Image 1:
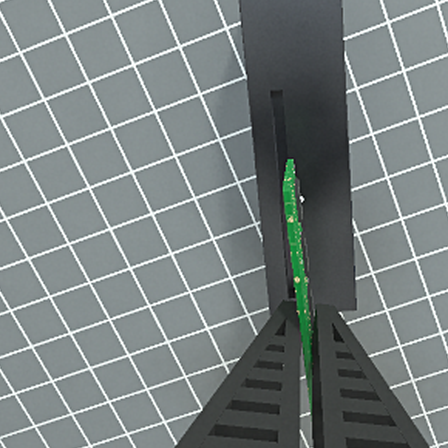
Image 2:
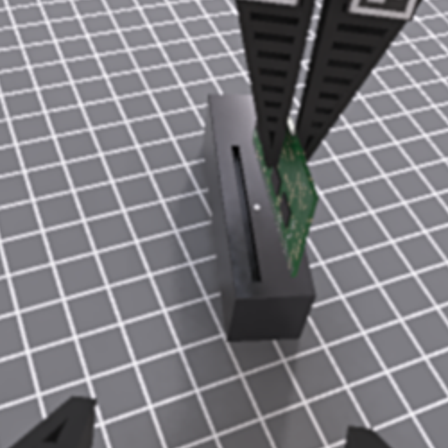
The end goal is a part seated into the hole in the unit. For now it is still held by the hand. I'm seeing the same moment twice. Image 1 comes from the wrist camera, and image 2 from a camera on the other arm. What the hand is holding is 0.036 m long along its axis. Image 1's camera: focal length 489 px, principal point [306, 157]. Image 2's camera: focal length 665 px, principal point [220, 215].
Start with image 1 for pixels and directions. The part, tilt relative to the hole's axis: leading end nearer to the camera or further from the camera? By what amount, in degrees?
5.1 deg further

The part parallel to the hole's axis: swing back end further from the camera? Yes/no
Yes

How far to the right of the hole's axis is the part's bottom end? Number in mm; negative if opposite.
6.9

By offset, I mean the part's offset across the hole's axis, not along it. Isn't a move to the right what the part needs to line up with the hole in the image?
No

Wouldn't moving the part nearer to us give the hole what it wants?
Yes

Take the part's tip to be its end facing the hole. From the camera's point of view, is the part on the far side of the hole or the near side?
The far side

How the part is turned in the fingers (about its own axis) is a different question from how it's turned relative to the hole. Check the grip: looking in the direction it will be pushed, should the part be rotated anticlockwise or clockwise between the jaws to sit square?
It should be rotated clockwise between the jaws.

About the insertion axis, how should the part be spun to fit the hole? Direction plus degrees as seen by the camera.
CW 2.6°

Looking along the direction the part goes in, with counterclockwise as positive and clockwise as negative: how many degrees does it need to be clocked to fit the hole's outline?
-2.6°

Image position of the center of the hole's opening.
[285, 200]

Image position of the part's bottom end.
[304, 276]

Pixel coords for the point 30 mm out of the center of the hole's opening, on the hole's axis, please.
[280, 239]

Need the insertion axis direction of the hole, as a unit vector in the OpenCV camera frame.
[0.00, -0.25, 0.97]

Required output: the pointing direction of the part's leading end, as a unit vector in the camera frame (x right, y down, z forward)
[-0.01, -0.16, 0.99]

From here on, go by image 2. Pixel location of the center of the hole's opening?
[245, 208]

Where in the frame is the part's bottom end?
[271, 203]

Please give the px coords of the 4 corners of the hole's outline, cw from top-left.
[230, 144], [239, 144], [262, 282], [252, 282]

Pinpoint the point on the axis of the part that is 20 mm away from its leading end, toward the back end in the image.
[281, 160]

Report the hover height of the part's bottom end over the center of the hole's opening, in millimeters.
21.3

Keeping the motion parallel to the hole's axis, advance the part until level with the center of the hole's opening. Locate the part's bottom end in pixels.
[263, 239]

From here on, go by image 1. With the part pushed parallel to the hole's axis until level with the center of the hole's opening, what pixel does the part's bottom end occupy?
[304, 244]
